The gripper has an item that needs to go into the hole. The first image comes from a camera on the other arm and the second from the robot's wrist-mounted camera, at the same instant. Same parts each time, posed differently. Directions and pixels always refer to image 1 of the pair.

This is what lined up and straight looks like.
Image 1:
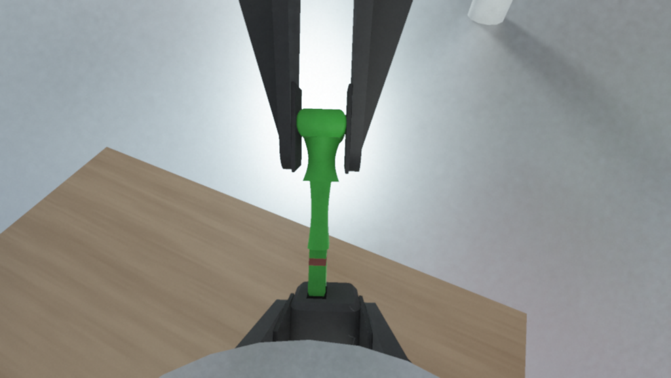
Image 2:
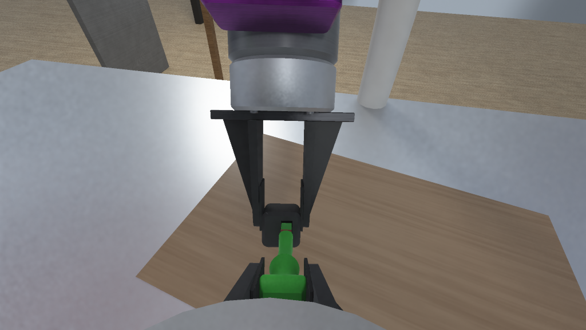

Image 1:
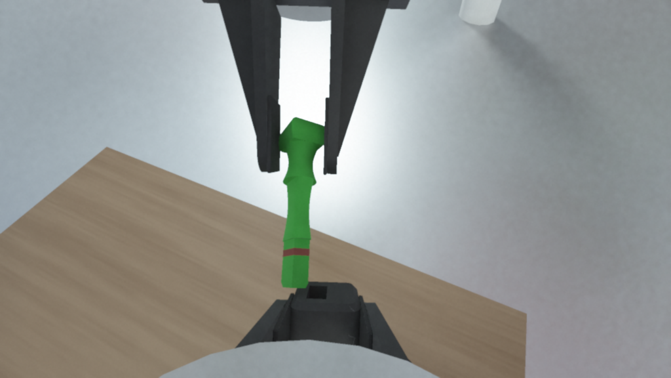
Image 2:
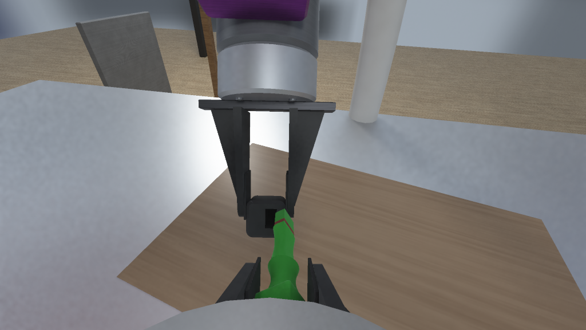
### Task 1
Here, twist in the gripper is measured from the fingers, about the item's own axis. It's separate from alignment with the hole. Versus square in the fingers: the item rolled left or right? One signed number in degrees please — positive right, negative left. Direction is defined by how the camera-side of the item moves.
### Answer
29.6
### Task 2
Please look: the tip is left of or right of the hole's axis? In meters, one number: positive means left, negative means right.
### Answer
0.0096
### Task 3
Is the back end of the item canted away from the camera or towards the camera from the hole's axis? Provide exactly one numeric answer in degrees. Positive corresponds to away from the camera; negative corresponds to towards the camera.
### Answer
19.3
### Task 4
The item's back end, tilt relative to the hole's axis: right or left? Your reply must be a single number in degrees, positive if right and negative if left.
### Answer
0.6
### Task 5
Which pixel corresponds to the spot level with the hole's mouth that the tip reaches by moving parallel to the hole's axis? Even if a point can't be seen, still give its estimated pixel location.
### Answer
(293, 293)
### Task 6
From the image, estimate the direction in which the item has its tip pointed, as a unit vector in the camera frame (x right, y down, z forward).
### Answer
[-0.01, 0.95, -0.31]

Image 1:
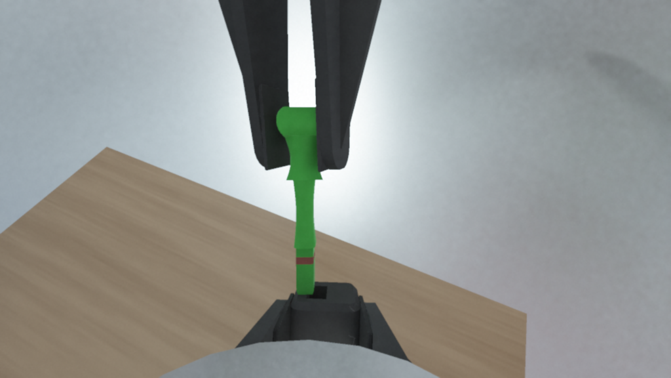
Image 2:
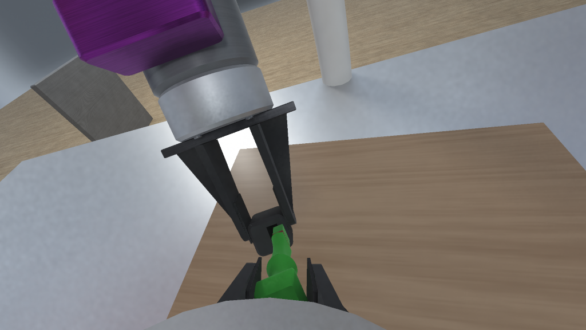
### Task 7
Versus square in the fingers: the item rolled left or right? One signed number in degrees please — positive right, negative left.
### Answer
23.3
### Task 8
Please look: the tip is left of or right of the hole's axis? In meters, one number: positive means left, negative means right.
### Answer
0.0046
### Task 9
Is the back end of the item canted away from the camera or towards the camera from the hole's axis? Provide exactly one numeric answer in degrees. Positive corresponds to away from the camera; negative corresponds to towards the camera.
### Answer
-0.3
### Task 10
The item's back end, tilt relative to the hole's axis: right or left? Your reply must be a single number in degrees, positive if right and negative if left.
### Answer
-2.6
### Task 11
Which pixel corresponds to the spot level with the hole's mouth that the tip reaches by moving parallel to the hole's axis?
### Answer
(306, 291)
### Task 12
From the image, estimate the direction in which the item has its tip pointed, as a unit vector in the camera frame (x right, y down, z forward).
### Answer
[0.01, 1.00, 0.03]

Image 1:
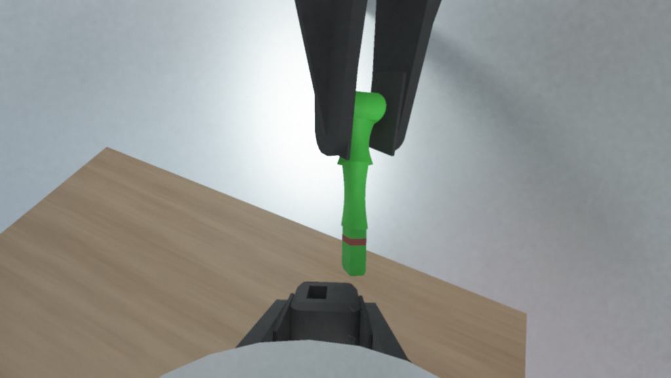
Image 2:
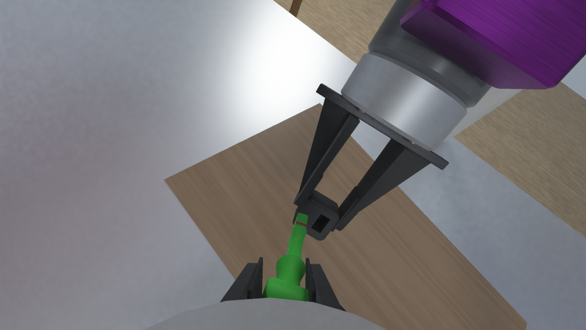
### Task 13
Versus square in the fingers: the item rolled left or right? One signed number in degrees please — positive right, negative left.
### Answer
-15.6
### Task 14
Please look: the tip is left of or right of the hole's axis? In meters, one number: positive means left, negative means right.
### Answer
-0.0146
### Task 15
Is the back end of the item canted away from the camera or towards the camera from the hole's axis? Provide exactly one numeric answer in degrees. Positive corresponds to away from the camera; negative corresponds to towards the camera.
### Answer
1.8
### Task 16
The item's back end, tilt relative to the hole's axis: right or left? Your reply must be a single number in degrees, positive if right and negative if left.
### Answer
-1.0
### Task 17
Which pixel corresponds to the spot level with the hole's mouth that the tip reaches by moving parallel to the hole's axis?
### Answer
(352, 292)
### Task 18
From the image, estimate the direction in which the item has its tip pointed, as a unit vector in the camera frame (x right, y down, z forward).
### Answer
[-0.02, 1.00, -0.01]
